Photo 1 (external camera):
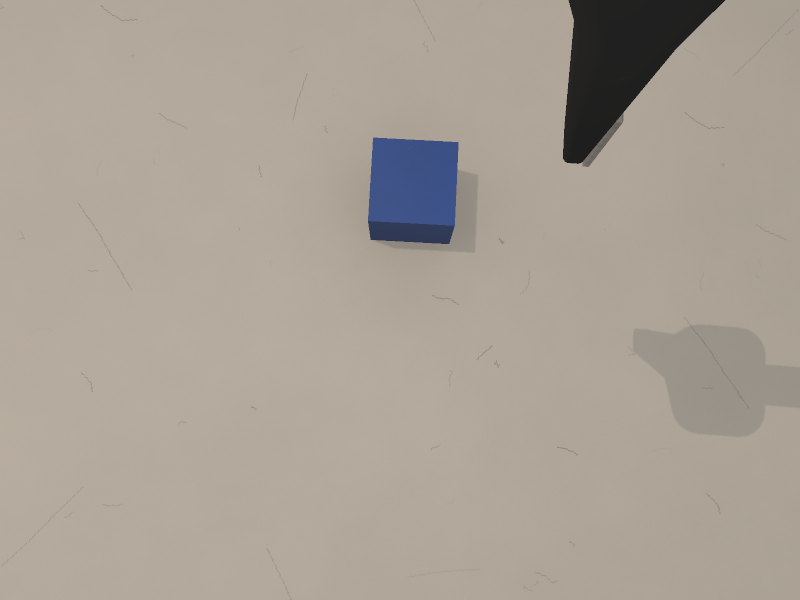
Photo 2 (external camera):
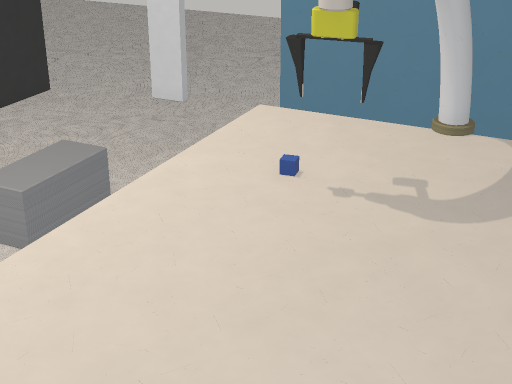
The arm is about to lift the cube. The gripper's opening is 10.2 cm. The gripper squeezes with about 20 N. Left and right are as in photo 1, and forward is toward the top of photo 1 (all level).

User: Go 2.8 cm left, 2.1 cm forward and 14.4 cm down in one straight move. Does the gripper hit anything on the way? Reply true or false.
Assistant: true
